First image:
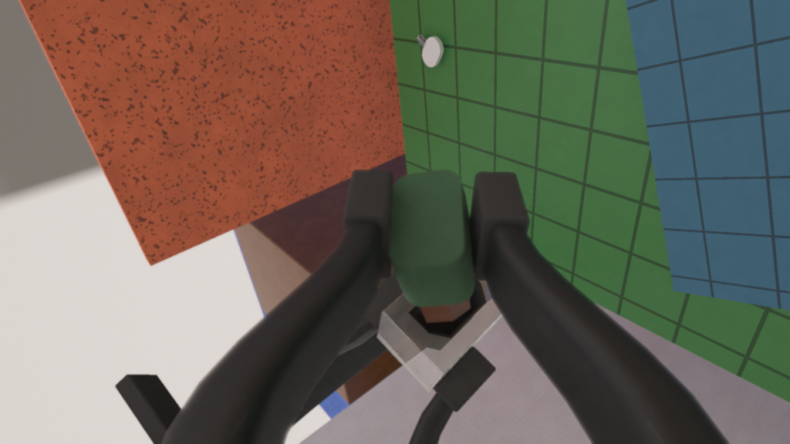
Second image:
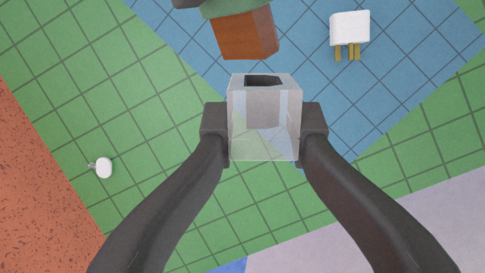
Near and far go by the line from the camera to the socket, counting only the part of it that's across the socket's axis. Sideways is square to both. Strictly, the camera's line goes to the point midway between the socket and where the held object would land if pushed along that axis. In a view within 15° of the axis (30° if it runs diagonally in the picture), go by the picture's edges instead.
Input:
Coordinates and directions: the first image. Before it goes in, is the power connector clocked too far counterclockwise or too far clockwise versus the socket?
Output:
counterclockwise
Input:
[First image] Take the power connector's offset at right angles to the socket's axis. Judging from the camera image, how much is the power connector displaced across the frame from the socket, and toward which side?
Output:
3.5 mm toward the left
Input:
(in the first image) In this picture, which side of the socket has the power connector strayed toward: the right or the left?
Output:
It has strayed toward the left.
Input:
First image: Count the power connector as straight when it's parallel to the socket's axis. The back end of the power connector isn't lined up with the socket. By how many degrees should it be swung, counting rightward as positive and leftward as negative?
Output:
+19°
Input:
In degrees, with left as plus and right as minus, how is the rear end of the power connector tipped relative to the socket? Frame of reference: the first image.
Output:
+19°
